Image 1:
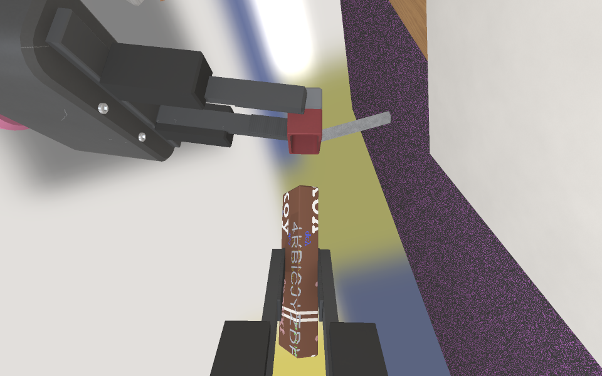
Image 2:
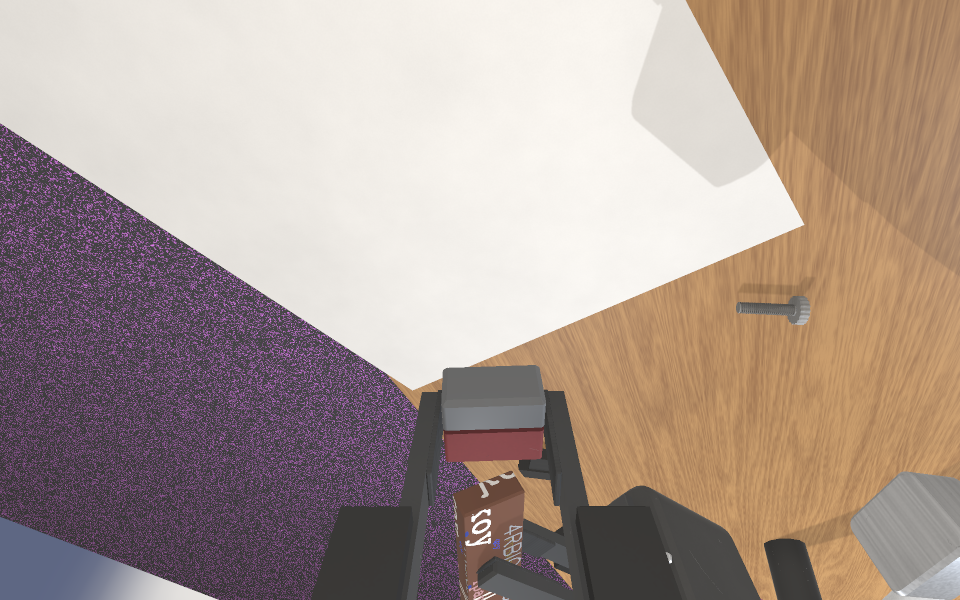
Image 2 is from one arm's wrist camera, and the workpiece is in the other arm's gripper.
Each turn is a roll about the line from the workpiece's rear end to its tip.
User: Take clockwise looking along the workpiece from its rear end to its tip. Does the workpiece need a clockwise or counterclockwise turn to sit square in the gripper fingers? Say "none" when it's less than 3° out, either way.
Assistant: counterclockwise
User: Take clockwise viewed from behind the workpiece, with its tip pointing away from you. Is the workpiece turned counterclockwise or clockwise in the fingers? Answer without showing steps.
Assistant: clockwise
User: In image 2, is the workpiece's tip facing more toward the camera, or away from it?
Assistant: toward
